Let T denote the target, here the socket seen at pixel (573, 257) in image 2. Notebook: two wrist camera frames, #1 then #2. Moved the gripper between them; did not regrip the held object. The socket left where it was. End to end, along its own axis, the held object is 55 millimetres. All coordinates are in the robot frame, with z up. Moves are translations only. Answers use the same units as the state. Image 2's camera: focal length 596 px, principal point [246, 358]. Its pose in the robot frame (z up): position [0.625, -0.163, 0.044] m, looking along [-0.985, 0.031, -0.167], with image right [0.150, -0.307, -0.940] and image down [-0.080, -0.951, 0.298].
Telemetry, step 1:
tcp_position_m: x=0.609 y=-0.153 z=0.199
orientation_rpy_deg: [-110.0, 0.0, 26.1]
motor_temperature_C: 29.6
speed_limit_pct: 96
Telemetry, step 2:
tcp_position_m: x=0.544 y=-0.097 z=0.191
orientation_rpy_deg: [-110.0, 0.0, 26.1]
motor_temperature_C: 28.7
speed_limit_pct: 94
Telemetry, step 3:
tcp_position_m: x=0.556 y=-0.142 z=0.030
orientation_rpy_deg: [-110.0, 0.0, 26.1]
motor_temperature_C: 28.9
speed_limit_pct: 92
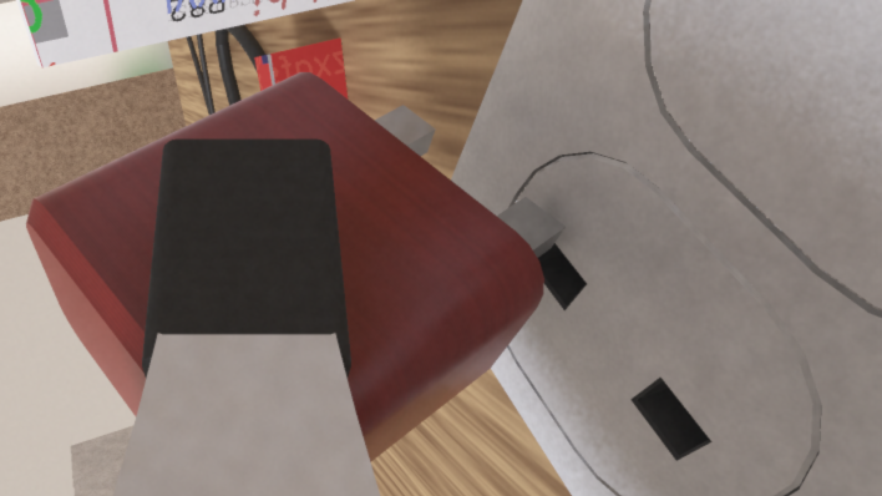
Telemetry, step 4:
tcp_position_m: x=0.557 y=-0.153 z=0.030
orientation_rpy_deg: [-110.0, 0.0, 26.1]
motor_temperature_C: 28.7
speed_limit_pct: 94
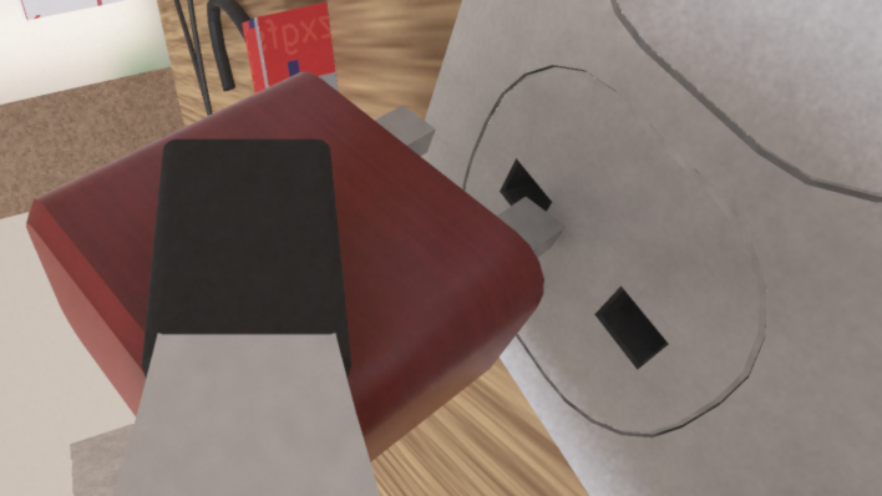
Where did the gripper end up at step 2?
x=0.544 y=-0.097 z=0.191
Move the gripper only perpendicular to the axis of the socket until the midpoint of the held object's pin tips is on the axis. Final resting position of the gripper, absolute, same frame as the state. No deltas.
x=0.564 y=-0.168 z=0.030
